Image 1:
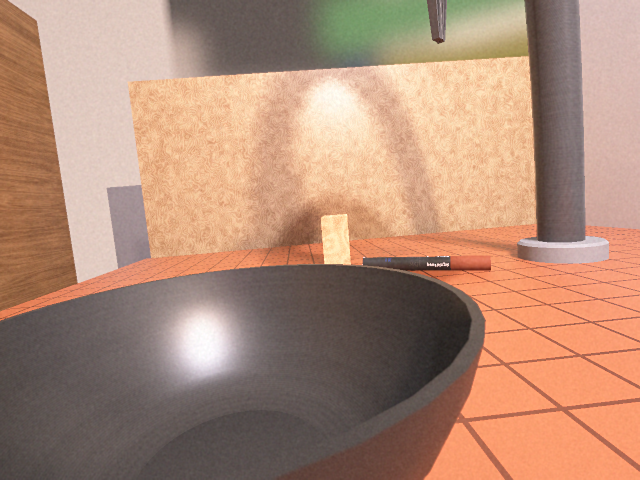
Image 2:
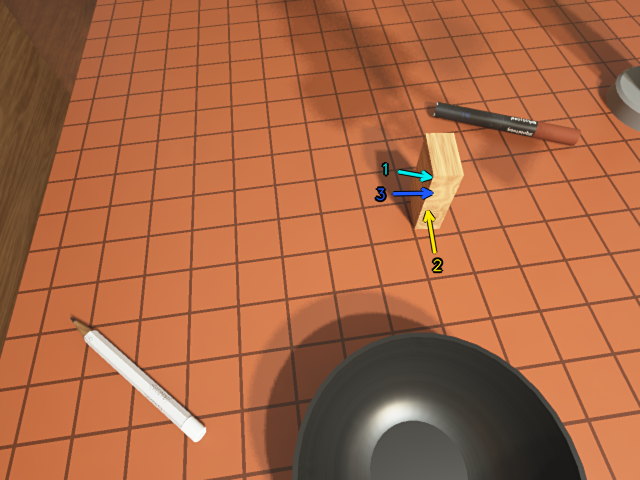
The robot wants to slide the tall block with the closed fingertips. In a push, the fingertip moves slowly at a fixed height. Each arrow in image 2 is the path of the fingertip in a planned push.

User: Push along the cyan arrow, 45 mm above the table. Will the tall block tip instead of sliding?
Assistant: Yes
